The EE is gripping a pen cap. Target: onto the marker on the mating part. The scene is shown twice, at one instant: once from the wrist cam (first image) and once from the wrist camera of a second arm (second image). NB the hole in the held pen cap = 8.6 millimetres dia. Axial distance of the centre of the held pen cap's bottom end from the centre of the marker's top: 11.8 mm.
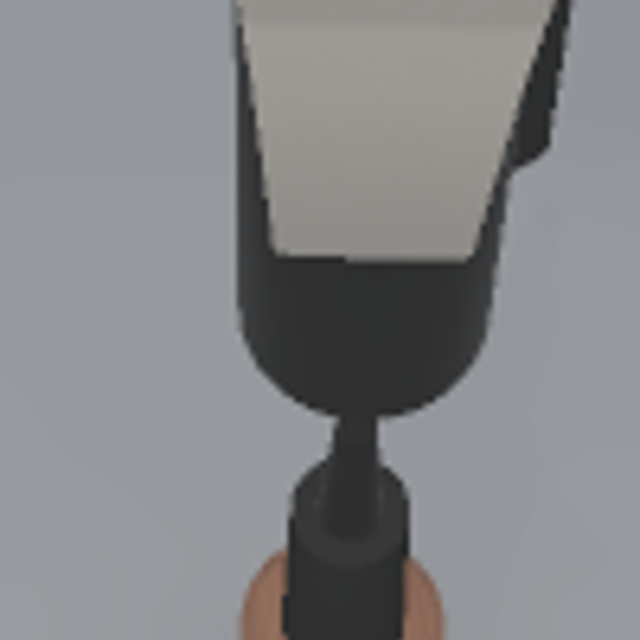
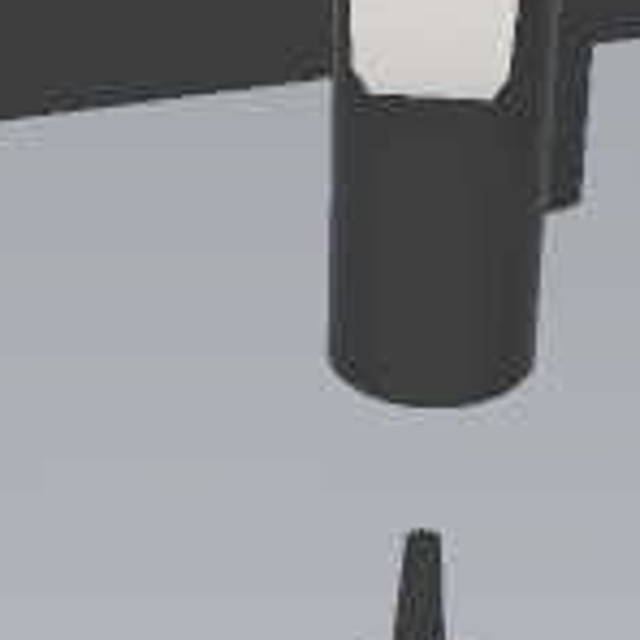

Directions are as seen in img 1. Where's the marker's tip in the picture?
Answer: (356, 425)
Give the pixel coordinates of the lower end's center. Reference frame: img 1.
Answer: (364, 308)
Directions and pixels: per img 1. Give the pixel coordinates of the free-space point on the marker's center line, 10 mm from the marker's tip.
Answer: (362, 327)
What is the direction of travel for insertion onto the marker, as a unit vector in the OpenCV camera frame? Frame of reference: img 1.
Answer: [0.00, 0.23, 0.97]
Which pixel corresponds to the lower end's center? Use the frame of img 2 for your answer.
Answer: (430, 359)
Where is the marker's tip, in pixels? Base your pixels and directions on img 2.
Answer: (423, 539)
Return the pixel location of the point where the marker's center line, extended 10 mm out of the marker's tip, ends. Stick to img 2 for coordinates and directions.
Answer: (429, 388)
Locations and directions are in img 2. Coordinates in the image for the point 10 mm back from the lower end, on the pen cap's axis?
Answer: (438, 194)
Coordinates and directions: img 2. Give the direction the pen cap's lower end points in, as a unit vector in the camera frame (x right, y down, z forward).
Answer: [-0.01, 0.77, 0.64]
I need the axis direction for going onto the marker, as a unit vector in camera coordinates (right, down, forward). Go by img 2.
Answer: [-0.01, 0.77, 0.64]
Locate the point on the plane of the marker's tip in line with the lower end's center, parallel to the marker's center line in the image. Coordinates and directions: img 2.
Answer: (423, 539)
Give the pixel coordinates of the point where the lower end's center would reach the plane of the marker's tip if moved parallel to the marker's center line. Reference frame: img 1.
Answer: (356, 425)
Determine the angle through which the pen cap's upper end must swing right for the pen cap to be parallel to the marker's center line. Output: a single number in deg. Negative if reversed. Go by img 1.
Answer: 0
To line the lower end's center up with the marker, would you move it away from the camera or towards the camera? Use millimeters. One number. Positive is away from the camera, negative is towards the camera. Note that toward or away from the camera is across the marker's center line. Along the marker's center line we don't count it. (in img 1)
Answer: 0.0
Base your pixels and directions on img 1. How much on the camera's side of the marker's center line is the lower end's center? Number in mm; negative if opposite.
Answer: 0.0
